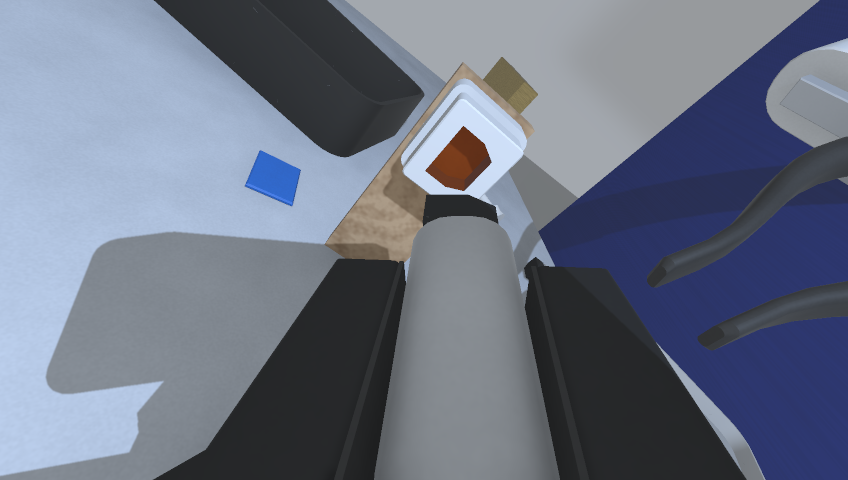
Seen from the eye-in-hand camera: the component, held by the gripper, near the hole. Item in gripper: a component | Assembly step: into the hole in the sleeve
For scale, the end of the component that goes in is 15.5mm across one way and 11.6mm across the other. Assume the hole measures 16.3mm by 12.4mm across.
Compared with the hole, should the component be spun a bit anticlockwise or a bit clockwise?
clockwise
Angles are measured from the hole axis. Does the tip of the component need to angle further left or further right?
Further right
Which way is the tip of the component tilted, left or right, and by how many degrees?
Left, 2.5 degrees
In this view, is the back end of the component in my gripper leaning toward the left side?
No
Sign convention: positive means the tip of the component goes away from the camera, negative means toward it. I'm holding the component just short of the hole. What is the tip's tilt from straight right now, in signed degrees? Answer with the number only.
-4.2
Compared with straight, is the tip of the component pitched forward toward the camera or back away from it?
The tip is pitched forward toward the camera.
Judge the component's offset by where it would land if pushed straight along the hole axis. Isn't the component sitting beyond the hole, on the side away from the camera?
No
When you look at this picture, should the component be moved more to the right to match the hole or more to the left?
left
